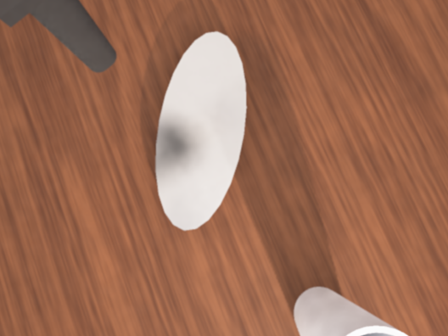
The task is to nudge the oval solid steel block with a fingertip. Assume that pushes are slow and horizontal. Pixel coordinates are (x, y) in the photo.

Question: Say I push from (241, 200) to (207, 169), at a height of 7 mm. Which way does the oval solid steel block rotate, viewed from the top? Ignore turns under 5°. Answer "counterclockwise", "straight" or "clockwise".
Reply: clockwise
